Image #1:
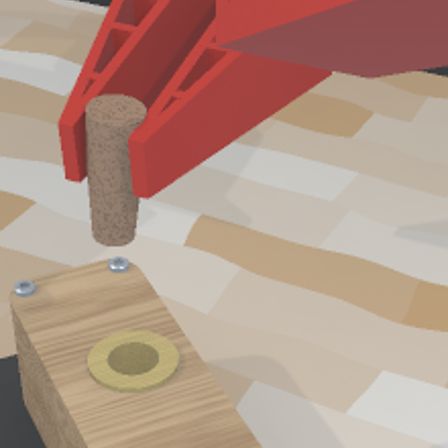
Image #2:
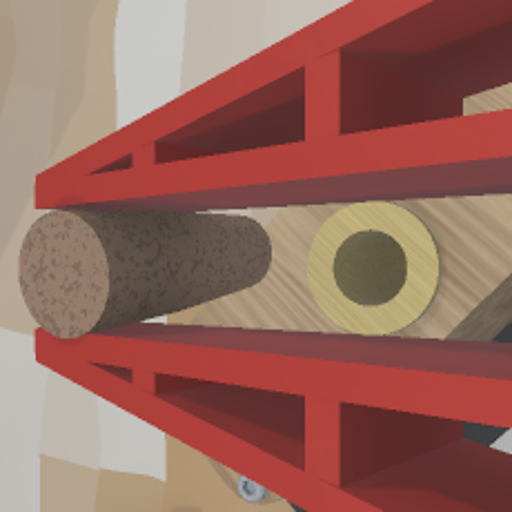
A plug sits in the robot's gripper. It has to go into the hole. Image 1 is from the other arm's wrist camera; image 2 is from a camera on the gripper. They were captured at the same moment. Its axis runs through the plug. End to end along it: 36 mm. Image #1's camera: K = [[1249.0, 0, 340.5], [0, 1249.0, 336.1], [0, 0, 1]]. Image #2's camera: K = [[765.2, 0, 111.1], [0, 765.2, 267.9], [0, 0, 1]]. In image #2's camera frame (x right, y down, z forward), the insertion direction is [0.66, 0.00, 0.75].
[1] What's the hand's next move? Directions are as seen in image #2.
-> Tilt the plug's tail end 5° up in the image, pivoting on its leading end. Shift the plug 2.3 mm down in the image and 1.8 mm towards the camera. Then push it straight in.
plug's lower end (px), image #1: (113, 234)
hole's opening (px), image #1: (133, 358)
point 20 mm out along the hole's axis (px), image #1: (129, 300)
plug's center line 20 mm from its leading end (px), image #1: (115, 167)
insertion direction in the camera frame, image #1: [-0.05, 0.78, 0.63]
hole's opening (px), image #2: (369, 268)
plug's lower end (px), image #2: (239, 252)
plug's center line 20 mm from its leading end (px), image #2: (153, 263)
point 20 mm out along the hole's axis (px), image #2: (319, 268)
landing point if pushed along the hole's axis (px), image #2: (359, 255)
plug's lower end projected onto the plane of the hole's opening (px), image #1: (122, 360)
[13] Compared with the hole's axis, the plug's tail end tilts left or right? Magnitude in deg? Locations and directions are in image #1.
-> 4° right
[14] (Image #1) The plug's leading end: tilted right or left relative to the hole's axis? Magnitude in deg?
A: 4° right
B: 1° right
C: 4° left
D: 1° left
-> C
